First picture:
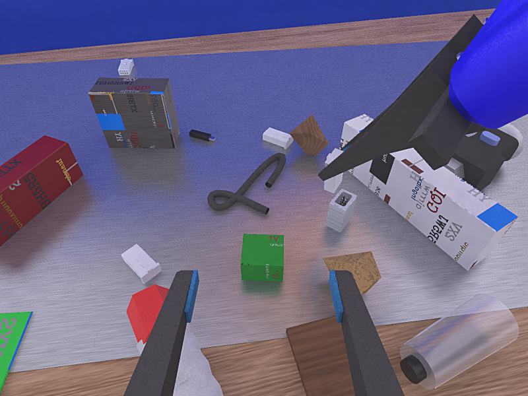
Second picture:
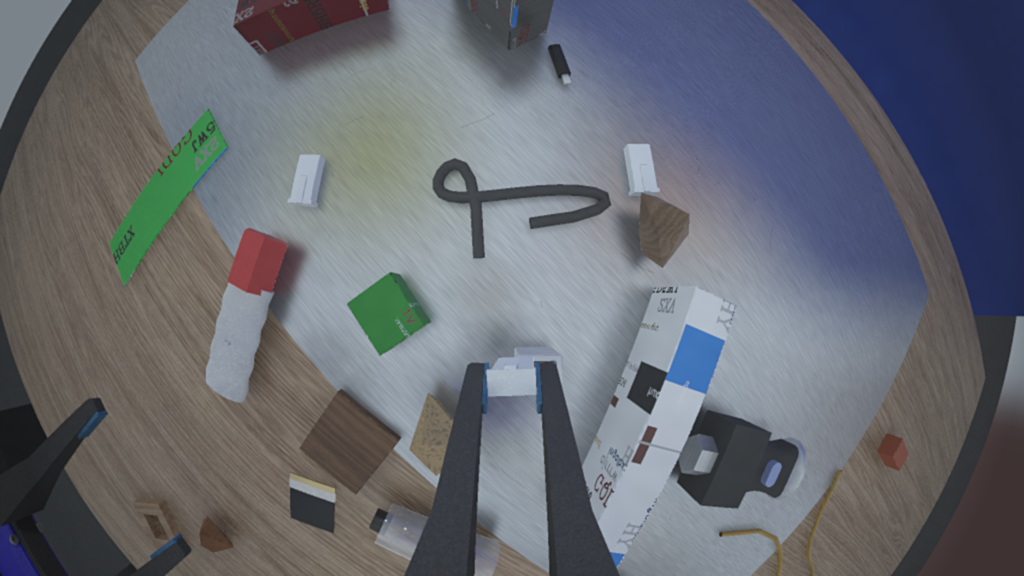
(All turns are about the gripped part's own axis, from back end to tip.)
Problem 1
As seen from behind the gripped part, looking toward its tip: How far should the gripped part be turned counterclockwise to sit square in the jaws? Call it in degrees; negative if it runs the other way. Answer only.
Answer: -3.0
